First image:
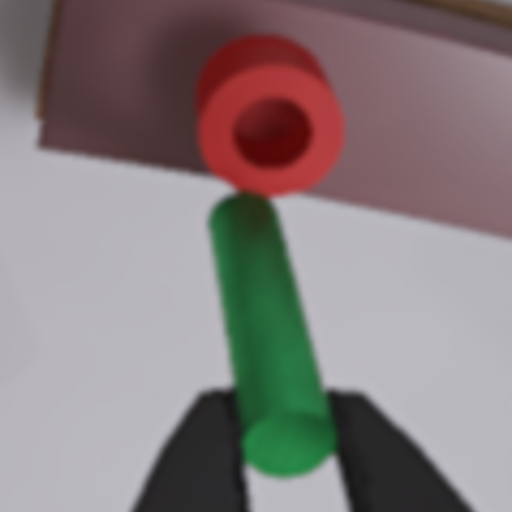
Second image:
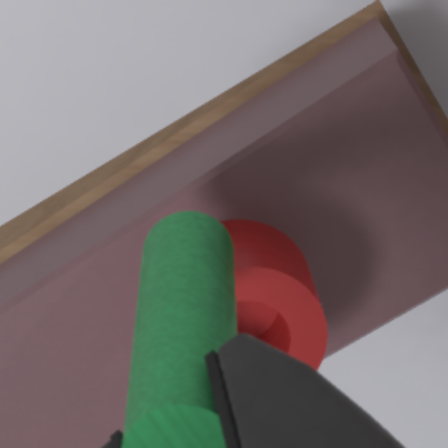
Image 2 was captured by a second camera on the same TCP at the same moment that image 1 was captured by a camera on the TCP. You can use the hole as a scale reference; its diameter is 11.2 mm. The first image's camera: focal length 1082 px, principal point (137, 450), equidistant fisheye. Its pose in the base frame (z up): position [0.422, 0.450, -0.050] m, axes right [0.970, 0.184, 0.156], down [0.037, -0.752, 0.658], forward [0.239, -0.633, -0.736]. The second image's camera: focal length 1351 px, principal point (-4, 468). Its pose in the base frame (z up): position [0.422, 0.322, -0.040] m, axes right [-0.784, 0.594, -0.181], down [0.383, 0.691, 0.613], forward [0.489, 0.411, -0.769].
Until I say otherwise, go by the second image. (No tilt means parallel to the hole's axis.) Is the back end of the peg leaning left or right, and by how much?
Left, 4°

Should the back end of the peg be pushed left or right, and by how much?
Right, 4°

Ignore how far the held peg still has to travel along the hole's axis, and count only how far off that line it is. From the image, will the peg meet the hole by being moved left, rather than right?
No

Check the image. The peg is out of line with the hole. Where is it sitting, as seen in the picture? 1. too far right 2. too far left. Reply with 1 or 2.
2

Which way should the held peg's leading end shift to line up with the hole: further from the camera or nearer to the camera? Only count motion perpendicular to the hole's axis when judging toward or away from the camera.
Further

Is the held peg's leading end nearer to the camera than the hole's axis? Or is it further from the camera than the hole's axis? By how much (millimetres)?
Nearer, 13 mm

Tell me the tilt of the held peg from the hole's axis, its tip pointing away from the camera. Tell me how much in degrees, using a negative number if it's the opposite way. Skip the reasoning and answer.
2

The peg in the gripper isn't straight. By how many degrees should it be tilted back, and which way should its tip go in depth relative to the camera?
2°, tip toward the camera

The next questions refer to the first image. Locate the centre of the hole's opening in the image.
(272, 134)

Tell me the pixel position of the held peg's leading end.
(243, 221)

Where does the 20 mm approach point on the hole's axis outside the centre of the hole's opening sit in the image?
(290, 199)

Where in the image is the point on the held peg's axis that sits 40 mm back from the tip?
(283, 410)

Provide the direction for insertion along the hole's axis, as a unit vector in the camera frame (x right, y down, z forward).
[0.00, -0.64, 0.76]

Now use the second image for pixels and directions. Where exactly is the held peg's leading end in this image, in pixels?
(188, 254)

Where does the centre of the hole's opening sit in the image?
(243, 342)

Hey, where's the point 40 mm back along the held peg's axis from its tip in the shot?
(182, 425)

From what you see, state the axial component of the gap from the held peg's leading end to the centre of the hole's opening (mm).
1 mm

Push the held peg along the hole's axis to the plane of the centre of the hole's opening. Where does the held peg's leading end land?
(187, 252)

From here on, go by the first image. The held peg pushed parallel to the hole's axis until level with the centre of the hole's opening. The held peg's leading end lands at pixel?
(243, 219)
